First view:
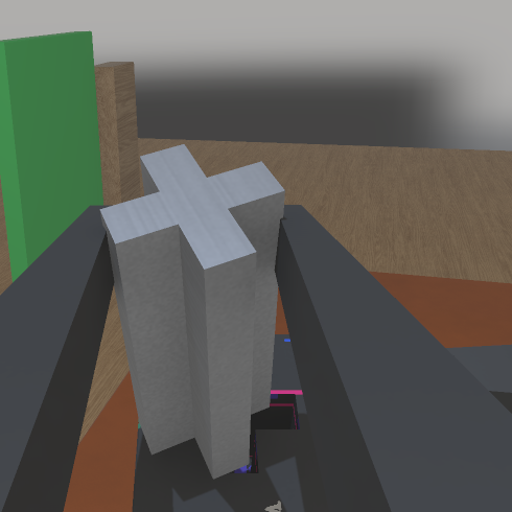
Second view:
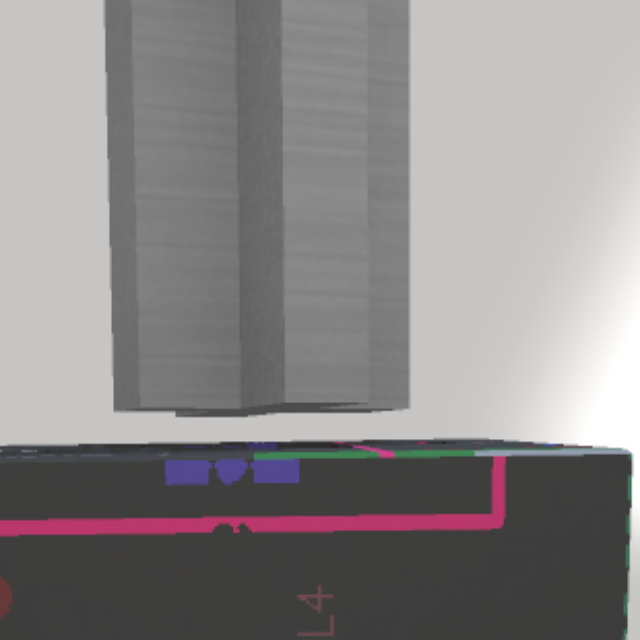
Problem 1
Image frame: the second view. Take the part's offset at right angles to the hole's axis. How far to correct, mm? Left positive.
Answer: -2.7 mm
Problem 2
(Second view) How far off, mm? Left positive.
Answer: 2.7 mm
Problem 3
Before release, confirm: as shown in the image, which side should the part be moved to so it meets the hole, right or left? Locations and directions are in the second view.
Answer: Right
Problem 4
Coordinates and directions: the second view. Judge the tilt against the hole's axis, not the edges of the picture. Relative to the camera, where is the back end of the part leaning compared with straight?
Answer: Away from the camera
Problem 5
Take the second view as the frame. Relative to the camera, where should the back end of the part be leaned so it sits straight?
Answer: Toward the camera
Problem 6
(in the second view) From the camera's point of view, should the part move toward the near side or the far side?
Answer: Toward the near side.
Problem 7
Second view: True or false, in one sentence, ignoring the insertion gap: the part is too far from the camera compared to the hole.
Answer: True, it is too far from the camera.
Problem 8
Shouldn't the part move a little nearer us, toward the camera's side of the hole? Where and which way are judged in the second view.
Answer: Yes
